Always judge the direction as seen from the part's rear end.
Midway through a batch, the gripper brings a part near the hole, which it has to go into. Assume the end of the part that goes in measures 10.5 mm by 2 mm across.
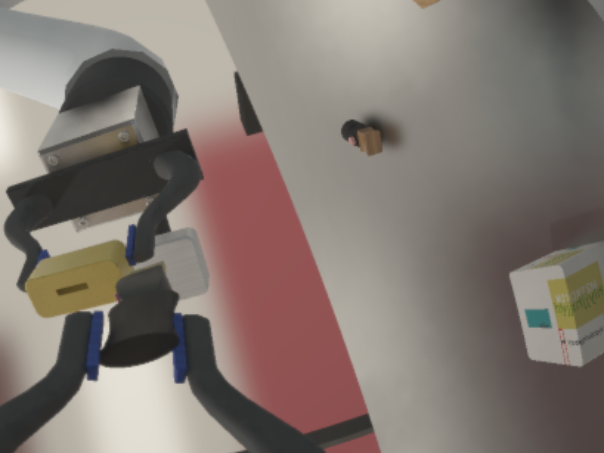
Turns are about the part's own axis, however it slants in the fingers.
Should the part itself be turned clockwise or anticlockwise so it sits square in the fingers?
clockwise

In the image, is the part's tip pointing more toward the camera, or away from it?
away

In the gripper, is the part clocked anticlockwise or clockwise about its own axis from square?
anticlockwise
